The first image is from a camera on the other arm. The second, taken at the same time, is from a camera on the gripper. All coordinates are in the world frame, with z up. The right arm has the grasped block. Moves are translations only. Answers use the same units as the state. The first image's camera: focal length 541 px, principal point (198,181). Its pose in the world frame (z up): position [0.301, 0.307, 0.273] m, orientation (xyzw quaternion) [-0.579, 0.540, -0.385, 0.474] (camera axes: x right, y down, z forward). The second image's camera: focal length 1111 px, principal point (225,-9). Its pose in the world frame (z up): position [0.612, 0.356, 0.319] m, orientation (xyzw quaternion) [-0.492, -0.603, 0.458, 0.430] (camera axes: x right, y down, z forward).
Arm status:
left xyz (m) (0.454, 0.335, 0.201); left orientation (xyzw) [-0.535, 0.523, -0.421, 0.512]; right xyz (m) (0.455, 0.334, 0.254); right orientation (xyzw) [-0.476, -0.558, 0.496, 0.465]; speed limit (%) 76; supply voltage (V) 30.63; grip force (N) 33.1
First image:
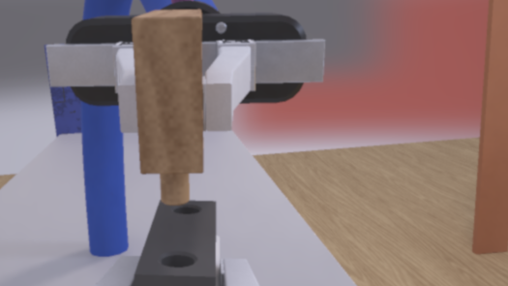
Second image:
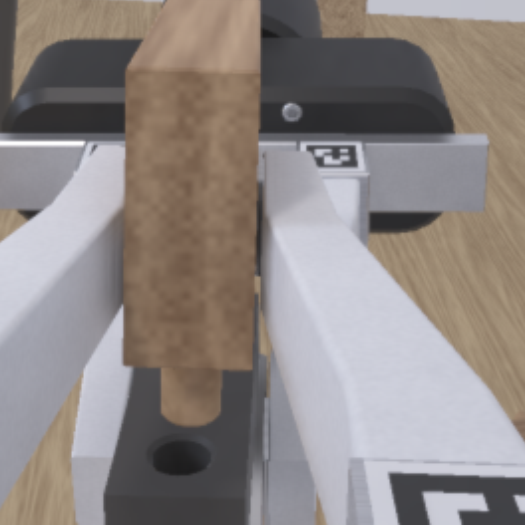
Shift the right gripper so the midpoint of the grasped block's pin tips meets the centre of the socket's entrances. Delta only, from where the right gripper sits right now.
(-0.012, -0.002, -0.013)
